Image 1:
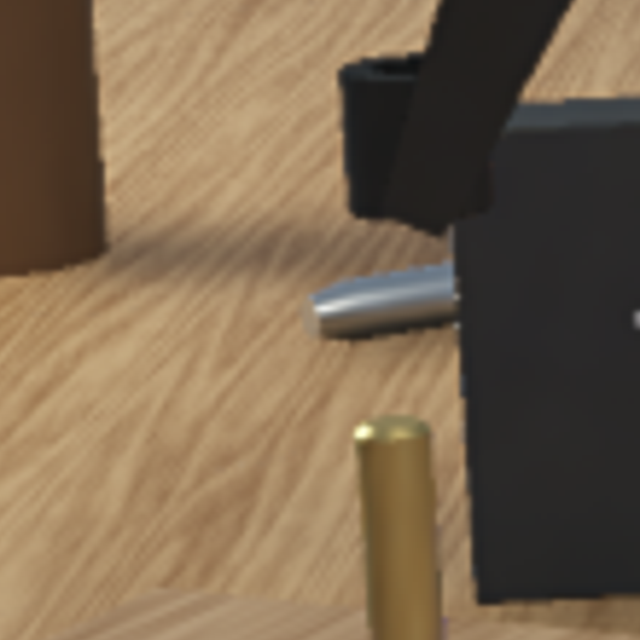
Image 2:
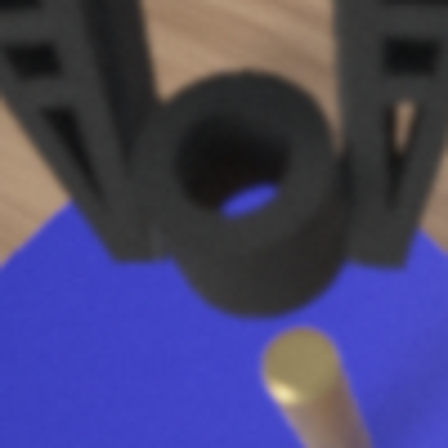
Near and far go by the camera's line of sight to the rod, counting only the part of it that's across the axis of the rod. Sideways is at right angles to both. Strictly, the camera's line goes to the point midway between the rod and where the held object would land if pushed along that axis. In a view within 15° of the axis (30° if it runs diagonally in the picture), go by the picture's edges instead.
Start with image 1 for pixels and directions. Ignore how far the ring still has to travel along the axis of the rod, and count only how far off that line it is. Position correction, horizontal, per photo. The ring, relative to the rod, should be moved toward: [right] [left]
Left

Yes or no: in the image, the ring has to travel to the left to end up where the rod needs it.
Yes
